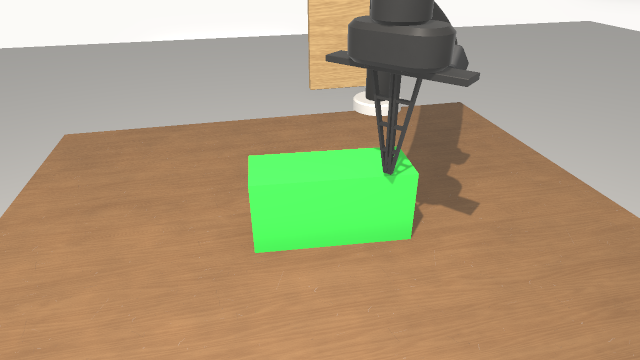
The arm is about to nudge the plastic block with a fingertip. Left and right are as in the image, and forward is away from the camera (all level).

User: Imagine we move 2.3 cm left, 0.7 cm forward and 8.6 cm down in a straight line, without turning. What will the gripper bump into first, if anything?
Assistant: The plastic block
